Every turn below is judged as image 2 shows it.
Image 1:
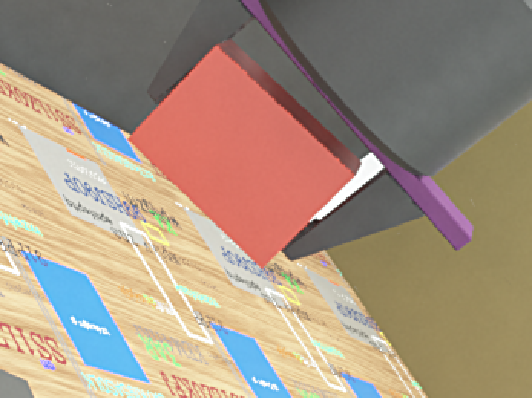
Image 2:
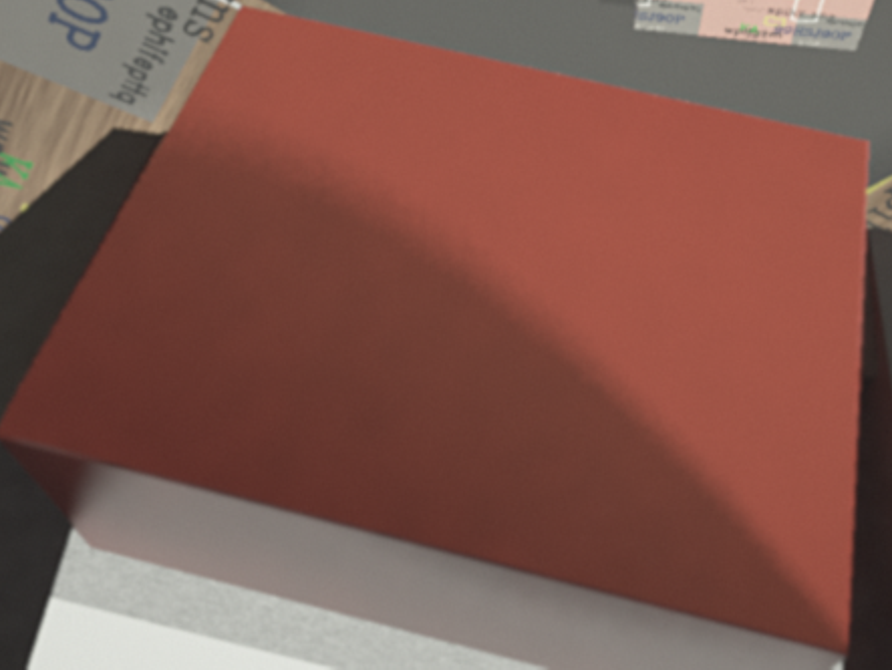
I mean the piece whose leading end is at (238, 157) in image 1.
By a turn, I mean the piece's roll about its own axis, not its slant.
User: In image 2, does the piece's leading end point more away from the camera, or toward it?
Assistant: Away
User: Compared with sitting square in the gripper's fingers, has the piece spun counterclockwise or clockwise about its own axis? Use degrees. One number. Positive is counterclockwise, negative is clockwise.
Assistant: -6
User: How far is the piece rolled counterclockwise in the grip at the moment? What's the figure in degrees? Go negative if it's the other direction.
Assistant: -6
